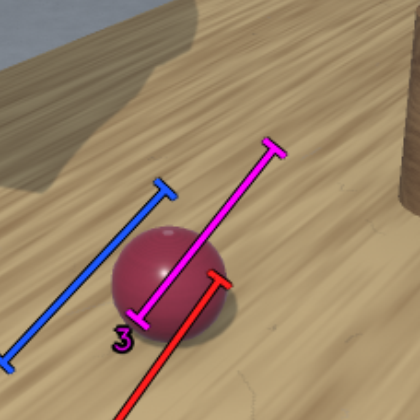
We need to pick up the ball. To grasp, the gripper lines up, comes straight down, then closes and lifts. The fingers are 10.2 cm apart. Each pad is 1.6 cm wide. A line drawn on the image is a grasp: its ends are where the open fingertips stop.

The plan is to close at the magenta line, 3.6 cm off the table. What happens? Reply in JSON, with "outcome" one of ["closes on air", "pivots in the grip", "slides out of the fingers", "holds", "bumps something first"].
{"outcome": "closes on air"}
